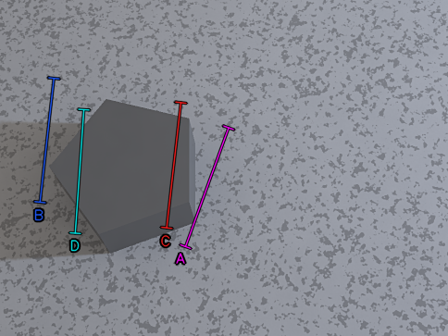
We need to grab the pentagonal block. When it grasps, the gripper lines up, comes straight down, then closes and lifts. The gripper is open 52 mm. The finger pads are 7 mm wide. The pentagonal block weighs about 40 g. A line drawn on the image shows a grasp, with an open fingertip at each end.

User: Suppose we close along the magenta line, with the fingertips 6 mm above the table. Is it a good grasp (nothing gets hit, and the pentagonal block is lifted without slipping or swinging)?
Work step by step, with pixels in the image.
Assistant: Open fingertips: (185, 246) and (228, 127)
Way in: clear.
The fingers overlap it by 16 mm from their tips.
They only catch its edge, so the first finger pushes it aside.
Answer: No
